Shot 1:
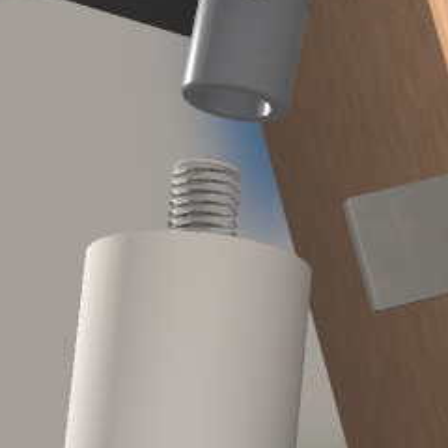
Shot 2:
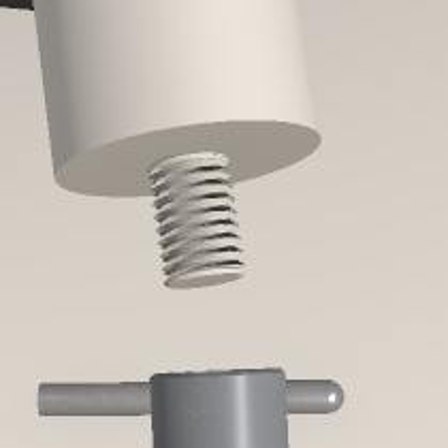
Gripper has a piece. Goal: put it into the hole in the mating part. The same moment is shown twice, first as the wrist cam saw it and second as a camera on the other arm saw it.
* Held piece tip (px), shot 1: [207, 169]
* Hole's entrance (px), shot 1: [233, 103]
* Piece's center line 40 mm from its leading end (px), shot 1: [180, 445]
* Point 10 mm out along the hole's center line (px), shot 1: [221, 169]
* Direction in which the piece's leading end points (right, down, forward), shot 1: [0.11, -0.97, 0.21]
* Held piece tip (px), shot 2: [205, 281]
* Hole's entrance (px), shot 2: [217, 371]
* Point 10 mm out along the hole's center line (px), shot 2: [213, 287]
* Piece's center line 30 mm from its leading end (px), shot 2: [169, 37]
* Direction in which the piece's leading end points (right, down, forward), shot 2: [0.14, 0.98, -0.11]
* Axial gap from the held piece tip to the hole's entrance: 11 mm
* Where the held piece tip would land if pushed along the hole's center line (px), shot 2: [209, 371]
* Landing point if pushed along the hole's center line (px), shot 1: [221, 99]
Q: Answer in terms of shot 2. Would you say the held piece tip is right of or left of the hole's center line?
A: Left
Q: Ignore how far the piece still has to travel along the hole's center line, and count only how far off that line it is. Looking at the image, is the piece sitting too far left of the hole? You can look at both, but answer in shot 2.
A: Yes
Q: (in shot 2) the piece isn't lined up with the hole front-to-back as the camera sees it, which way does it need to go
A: back, away from the camera
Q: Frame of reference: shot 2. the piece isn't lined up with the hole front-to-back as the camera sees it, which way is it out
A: forward, toward the camera
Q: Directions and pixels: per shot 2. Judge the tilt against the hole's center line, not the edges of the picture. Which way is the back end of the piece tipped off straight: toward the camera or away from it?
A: The back end is tipped away from the camera.
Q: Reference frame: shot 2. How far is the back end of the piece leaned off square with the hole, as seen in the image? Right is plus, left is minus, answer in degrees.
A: -6°
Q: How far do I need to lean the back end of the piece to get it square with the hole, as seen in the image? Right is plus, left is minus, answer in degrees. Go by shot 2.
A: 6°
